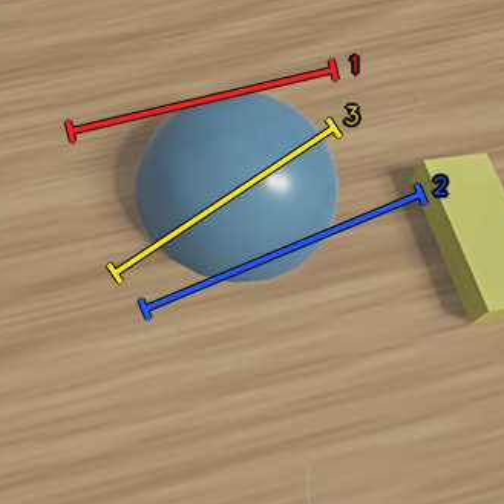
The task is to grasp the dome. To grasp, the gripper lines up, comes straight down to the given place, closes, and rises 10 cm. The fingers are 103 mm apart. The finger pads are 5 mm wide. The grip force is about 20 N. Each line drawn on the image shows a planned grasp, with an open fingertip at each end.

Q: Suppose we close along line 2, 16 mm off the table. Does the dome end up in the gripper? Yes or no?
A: No
